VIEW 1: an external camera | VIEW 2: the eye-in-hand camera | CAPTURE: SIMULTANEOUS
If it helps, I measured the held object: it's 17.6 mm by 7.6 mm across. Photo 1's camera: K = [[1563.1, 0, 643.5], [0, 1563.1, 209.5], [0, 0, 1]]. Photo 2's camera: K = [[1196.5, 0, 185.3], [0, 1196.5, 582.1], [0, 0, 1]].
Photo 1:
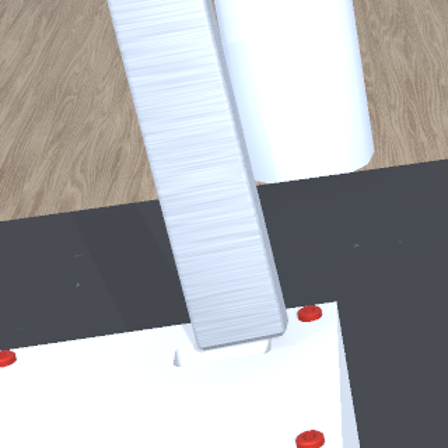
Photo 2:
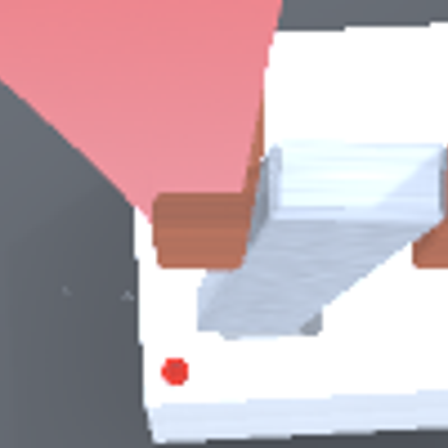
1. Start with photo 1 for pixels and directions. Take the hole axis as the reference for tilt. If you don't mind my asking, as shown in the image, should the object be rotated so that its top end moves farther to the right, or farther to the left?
Its top end should move 3° farther to the right.
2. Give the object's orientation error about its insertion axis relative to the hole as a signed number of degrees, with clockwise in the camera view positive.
3°
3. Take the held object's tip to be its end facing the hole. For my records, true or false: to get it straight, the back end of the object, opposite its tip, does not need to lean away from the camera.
True
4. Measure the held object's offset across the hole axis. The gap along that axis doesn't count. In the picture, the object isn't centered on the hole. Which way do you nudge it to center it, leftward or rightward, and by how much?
Leftward, 4.6 mm
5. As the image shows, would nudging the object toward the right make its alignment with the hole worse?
Yes
